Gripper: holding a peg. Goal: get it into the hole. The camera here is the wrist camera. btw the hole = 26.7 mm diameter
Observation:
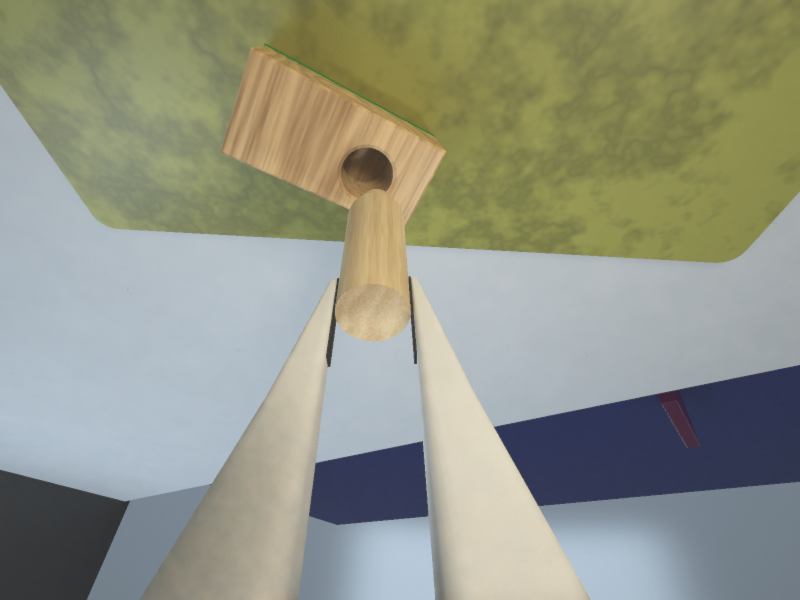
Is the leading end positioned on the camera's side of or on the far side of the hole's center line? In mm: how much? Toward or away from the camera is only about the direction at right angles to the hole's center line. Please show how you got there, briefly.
Leading end at x=376, y=203, hole at x=367, y=175
Gap along the axis ≈ 11.9 mm
Pushed straight in, it lands at x=375, y=195
Its miss has a component of 21.1 px away from the camera
Scale that way ≈ 1.93 px/mm
Offset = 21.1 / 1.93 = 10.9 mm
Answer: 10.9 mm to the far side
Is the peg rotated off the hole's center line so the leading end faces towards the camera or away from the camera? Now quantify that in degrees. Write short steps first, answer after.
Leading end at x=376, y=203
50 mm back along its center line: x=374, y=259
If it were straight, that would be at x=383, y=245
The difference has a component of 12.6 px away from the camera
At about 2.26 px/mm, that's 12.6 / 2.26 = 5.6 mm
Its back end leans asin(5.6 / 50) = 6° that way, so its leading end points towards the camera
Answer: 6° towards
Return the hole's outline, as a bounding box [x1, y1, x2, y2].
[340, 148, 393, 201]
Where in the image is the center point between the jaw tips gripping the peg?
x=374, y=281
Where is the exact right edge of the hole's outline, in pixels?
x=393, y=171
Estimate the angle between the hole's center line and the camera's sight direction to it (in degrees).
16
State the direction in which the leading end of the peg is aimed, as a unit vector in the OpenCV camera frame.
[-0.03, -0.63, 0.78]
